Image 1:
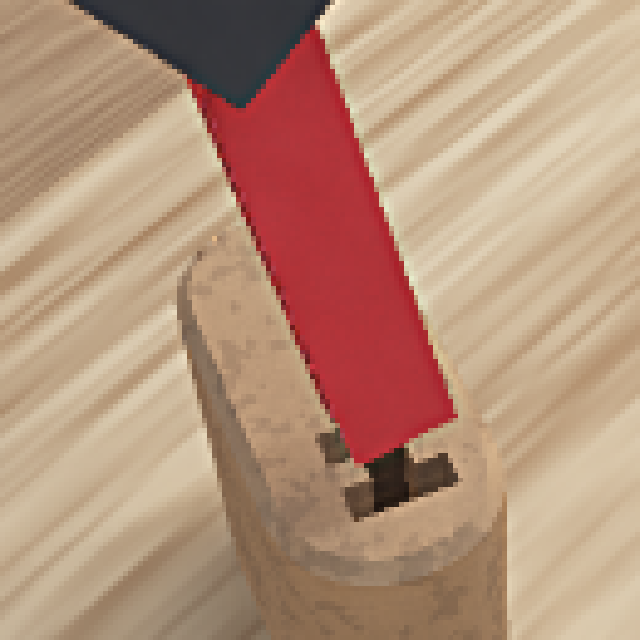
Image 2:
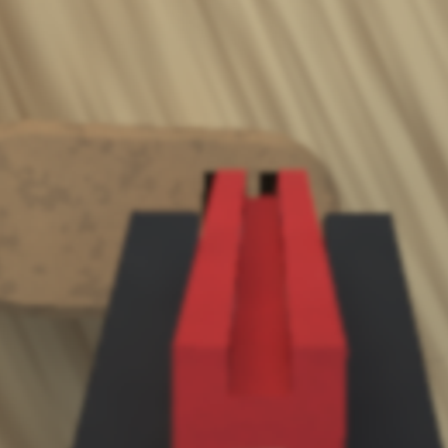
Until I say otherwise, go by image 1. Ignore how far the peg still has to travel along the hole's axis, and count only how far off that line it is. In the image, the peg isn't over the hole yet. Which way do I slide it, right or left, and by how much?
Left, 1 mm
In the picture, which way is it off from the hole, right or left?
right
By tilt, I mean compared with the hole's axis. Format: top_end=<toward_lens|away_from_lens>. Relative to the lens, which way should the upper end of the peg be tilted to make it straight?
top_end=toward_lens
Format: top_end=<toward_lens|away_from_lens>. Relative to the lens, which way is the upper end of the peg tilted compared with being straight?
top_end=away_from_lens
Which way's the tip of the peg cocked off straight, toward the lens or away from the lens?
Toward
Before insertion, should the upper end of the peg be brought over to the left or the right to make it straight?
right
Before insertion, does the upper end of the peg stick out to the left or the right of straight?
left
